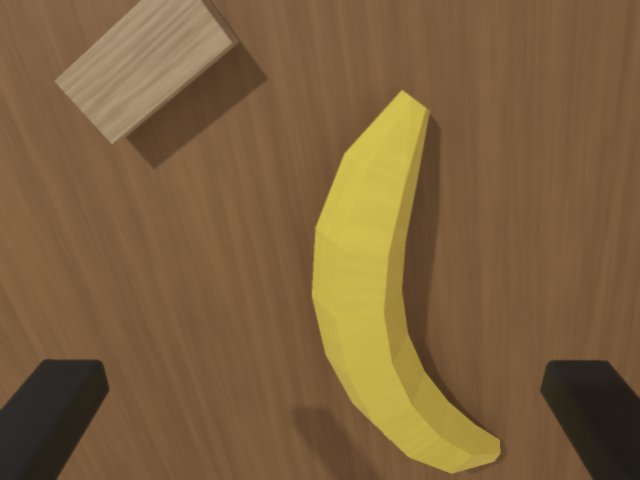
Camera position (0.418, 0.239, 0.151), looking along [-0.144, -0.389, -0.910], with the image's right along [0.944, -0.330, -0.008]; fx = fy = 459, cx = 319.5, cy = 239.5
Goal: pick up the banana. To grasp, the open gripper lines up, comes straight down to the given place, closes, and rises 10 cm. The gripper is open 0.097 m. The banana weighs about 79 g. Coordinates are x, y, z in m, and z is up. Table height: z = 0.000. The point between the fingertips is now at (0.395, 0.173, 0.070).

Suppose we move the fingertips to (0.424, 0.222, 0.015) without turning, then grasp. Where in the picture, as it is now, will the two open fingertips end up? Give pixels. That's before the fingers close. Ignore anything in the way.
(192, 85) and (536, 84)

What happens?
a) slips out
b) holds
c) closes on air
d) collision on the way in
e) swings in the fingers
c

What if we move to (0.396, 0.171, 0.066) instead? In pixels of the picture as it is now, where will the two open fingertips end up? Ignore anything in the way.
(123, 365) and (536, 365)

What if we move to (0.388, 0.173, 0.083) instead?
(52, 424) and (532, 426)

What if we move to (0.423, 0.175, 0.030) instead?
(245, 250) and (576, 250)

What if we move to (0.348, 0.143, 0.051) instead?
(49, 444) and (369, 445)

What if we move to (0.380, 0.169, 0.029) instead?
(132, 306) and (439, 306)
